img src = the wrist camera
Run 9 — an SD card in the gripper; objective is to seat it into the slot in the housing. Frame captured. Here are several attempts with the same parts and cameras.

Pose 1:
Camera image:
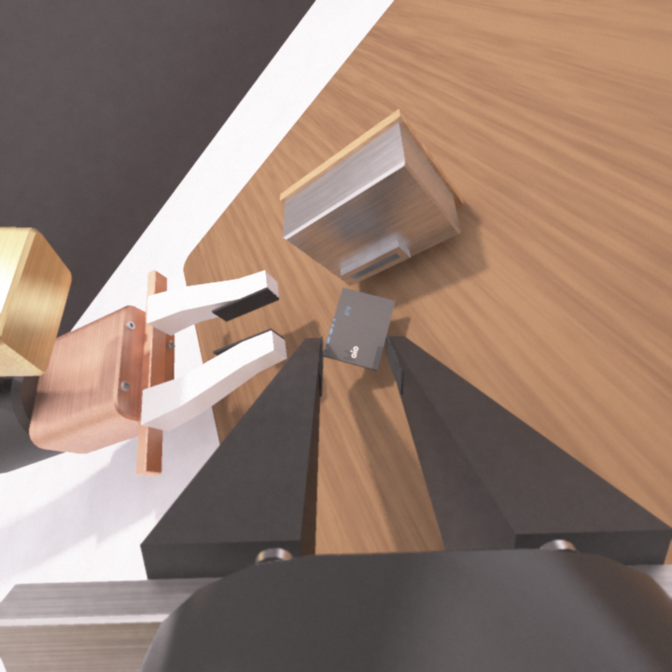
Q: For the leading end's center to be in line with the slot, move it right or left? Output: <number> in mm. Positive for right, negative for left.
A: 3.5

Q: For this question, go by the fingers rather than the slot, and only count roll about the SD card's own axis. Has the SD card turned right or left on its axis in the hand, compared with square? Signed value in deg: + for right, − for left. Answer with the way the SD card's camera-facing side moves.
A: -2

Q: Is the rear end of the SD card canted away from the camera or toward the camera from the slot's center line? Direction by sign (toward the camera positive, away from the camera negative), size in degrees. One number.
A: -12

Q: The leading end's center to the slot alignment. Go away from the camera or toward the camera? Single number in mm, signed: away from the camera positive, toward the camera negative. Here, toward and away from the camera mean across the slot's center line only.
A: -2.3
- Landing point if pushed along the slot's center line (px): (366, 270)

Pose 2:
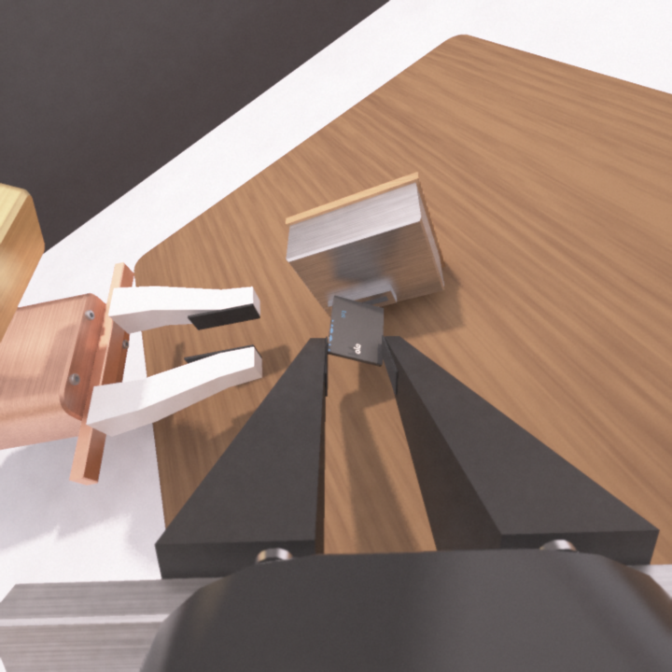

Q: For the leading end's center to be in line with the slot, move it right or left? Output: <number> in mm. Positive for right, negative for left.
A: 1.6

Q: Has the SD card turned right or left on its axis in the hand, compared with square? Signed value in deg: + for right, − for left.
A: 17

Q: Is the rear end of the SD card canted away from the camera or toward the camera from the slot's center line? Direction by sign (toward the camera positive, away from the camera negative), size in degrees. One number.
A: 4

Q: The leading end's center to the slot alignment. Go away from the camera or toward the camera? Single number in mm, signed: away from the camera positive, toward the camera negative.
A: 4.7
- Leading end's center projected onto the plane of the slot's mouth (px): (358, 298)
